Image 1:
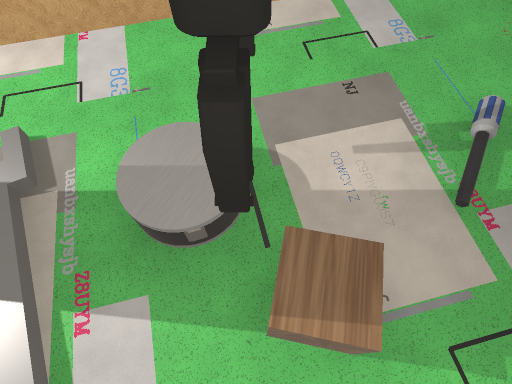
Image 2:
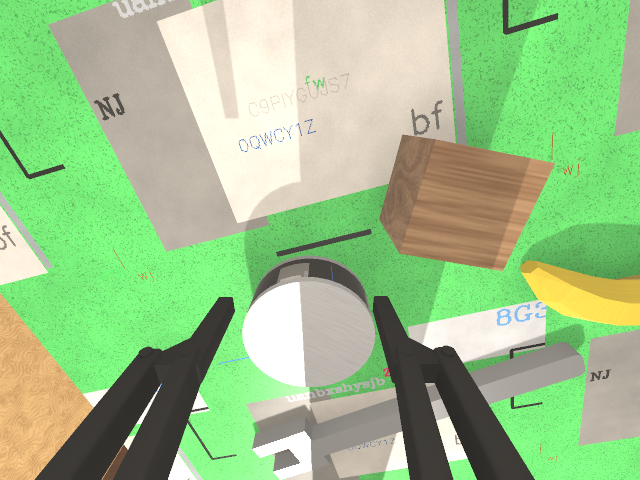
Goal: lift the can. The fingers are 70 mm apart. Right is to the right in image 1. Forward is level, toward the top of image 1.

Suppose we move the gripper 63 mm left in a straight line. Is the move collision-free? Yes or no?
Yes
